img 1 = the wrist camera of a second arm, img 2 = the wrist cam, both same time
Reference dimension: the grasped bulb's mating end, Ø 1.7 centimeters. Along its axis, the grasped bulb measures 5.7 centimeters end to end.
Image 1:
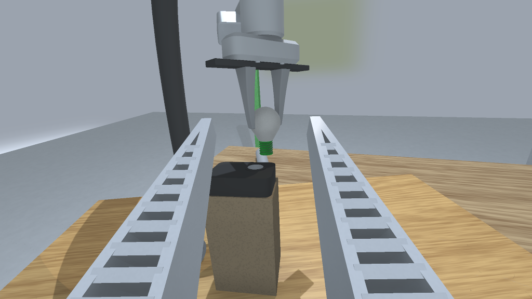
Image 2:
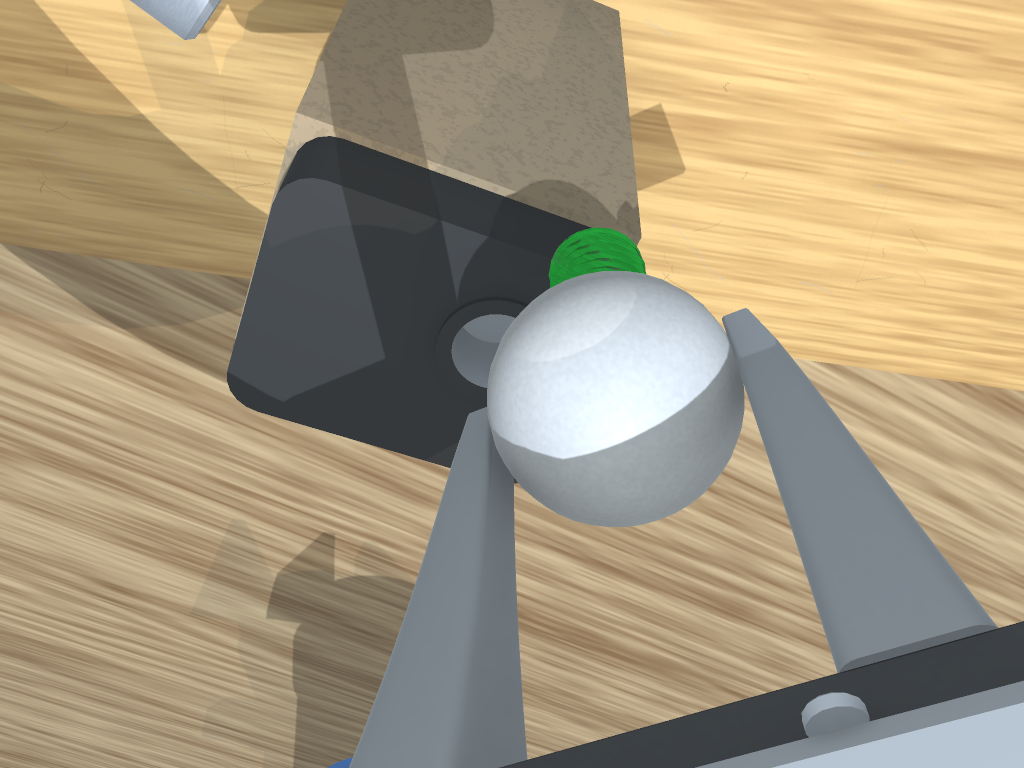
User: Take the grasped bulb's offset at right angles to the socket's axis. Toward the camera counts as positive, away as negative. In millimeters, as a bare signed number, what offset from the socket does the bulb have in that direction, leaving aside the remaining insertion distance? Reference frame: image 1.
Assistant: -26.2

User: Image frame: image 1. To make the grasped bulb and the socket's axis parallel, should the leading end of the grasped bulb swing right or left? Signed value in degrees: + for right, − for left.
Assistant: 0

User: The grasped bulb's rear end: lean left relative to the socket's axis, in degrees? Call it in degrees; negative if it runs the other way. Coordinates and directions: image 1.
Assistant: 0
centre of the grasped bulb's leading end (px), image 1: (266, 153)
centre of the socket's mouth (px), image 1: (255, 166)
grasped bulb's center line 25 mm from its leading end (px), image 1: (265, 133)
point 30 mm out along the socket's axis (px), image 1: (254, 140)
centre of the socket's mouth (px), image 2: (496, 352)
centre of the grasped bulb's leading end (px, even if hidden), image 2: (596, 268)
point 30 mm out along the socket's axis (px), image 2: (494, 450)
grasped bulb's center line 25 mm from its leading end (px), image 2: (606, 346)
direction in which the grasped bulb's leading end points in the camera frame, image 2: [0.01, -0.58, 0.82]
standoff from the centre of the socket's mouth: 7.7 mm
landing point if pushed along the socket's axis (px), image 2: (593, 247)
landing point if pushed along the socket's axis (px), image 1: (266, 159)

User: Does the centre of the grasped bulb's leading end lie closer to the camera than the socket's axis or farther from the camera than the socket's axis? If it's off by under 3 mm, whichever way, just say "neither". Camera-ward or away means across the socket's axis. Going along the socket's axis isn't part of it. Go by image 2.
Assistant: closer

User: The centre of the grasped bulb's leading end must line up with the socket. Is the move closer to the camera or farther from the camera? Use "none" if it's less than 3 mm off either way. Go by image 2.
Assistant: farther
